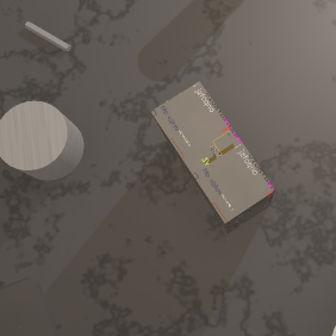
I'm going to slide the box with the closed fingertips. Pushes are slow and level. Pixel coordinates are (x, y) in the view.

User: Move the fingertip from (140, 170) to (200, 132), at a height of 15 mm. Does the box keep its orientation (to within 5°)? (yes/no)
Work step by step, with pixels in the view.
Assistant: In the view, it goes mostly right.
The center of mass is at (214, 162). Projected to the push's height, it's at (216, 169).
The push's line passes above the center of mass.
Pushing right, above the center of mass, turns it clockwise.
Answer: no
